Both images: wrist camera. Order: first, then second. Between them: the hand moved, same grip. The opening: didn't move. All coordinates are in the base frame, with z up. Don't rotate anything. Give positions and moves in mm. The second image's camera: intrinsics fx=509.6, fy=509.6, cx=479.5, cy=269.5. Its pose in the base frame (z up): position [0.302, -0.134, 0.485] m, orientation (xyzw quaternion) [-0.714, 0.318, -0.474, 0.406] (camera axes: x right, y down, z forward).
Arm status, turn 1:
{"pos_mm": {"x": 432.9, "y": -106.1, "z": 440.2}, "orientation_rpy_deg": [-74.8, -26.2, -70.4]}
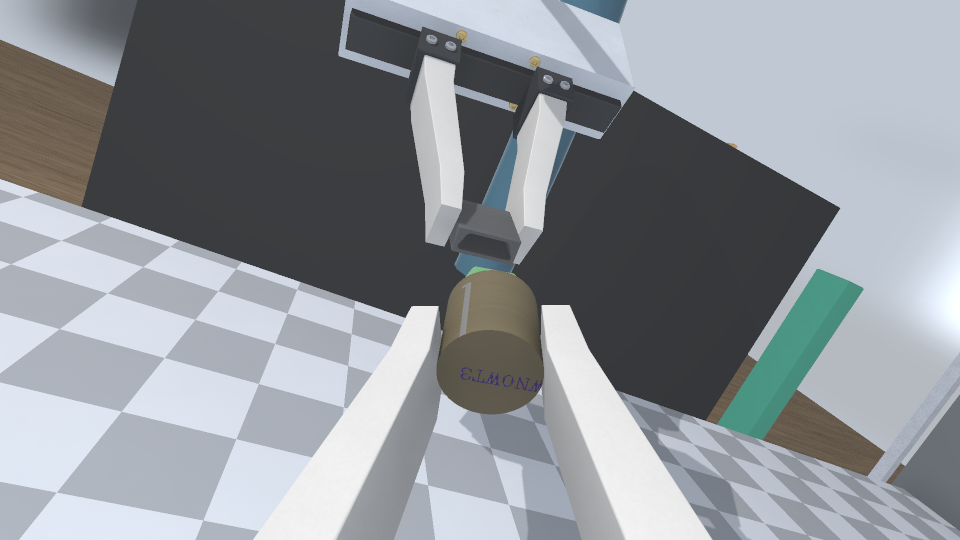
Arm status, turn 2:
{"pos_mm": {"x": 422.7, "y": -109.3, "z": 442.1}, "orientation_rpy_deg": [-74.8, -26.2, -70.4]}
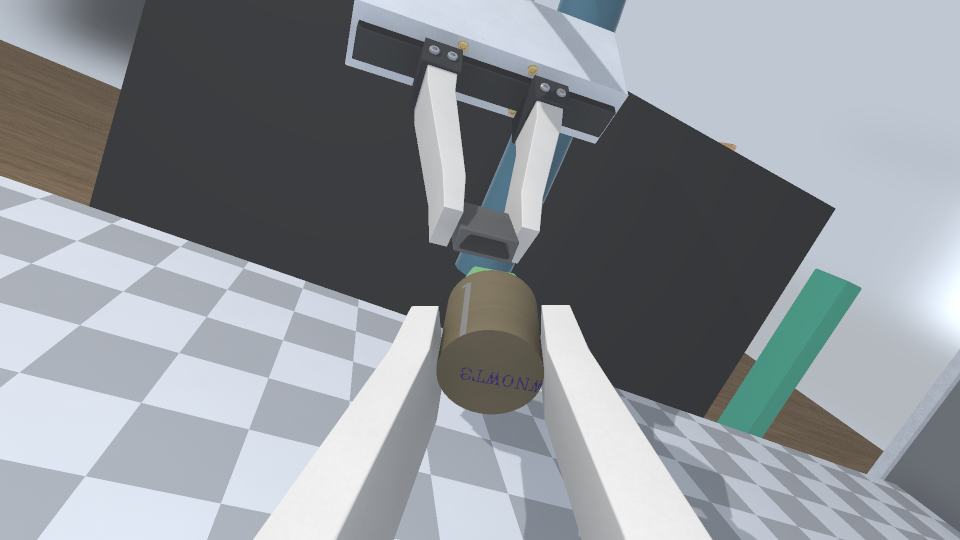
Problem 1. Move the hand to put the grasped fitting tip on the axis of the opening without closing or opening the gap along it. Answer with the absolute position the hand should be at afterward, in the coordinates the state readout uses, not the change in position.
{"x": 422.9, "y": -109.6, "z": 442.1}
